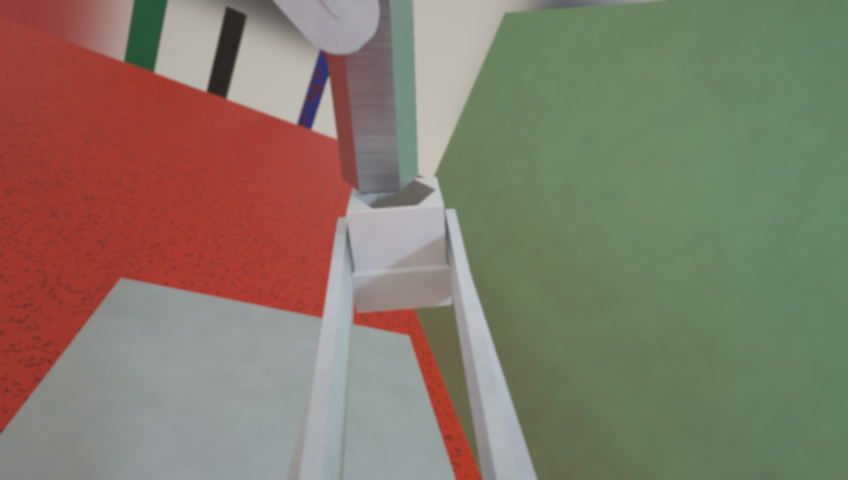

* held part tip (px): (380, 181)
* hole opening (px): (395, 192)
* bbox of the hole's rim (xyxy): [355, 179, 434, 208]
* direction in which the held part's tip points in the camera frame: [0.02, 0.86, 0.51]
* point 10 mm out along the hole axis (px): (392, 164)
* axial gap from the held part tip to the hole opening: 2.7 mm
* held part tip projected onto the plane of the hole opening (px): (381, 188)

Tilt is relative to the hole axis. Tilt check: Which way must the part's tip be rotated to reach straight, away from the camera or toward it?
The tip must be rotated 3° toward the camera.

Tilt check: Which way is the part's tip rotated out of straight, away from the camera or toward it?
The tip is rotated 3° away from the camera.

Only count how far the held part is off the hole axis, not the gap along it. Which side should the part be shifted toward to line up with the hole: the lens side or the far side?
the lens side

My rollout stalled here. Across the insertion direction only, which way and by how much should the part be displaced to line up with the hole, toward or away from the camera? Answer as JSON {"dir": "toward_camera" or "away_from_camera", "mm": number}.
{"dir": "toward_camera", "mm": 5.2}

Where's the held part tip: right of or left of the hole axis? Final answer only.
left

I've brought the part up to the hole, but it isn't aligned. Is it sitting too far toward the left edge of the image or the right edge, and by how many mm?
The left edge, 4.4 mm

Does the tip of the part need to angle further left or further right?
Further right

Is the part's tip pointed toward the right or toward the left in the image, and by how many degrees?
Toward the left, 2°
